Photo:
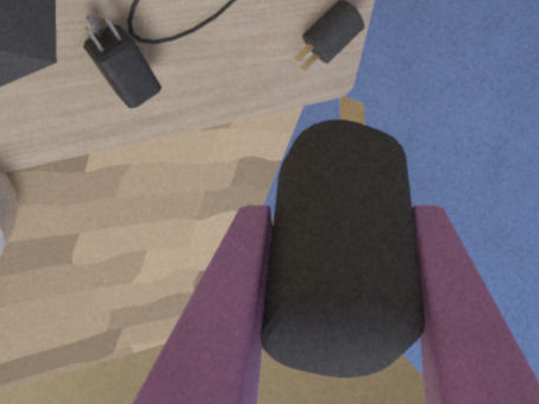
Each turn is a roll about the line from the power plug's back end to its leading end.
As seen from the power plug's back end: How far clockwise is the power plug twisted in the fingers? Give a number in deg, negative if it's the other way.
+25

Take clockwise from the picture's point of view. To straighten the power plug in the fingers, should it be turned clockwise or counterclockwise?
Counterclockwise

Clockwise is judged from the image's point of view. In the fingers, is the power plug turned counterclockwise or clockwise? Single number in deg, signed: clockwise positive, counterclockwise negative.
+25

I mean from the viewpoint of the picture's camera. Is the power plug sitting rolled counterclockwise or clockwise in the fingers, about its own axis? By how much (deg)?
Clockwise, 25°
